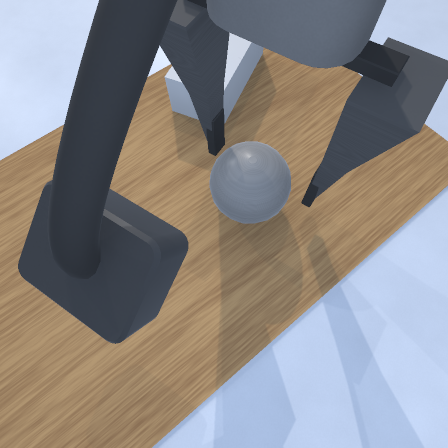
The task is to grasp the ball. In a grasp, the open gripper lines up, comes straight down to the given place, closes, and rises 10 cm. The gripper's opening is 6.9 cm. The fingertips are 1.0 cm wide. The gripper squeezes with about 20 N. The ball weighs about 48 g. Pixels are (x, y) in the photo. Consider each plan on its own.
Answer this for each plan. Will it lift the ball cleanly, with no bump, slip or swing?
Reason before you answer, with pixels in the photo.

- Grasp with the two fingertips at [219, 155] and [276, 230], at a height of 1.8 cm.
Way in: clear.
The fingers overlap it by 3.5 cm from their tips.
Width at the pads: 5.3 cm
Once gripped, the pads press on it head-on.
Weight: about 48 g
Center of mass: [250, 183], 0.2 cm horizontally from the middle of where it's gripped
The pads can hold that.
Answer: Yes.

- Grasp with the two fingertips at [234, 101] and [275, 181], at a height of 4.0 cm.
Way in: a finger hits the ball at [268, 176].
Answer: No.

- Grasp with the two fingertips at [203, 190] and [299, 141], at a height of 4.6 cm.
Way in: clear.
The fingers overlap it by 0.8 cm from their tips.
They meet a corner or a slope.
That's too steep for friction to hold.
Answer: No.

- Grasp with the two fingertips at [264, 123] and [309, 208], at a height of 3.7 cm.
Way in: clear.
The fingers overlap it by 0.8 cm from their tips.
They meet a corner or a slope.
That's too steep for friction to hold.
Answer: No.

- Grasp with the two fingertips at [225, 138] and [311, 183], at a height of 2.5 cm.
Way in: clear.
The fingers overlap it by 2.2 cm from their tips.
They meet a corner or a slope.
That's too steep for friction to hold.
Answer: No.

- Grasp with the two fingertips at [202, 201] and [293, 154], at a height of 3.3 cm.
Way in: clear.
The fingers overlap it by 2.1 cm from their tips.
Width at the pads: 5.1 cm
Once gripped, the pads press on it about 10° from head-on.
Weight: about 48 g
Center of mass: [250, 183], 0.1 cm horizontally from the middle of where it's gripped
The pads can hold that.
Answer: Yes.

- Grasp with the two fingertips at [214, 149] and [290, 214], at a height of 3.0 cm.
Way in: clear.
The fingers overlap it by 2.3 cm from their tips.
Width at the pads: 5.2 cm
Once gripped, the pads press on it about 10° from head-on.
Weight: about 48 g
Center of mass: [250, 183], 0.0 cm horizontally from the middle of where it's gripped
The pads can hold that.
Answer: Yes.
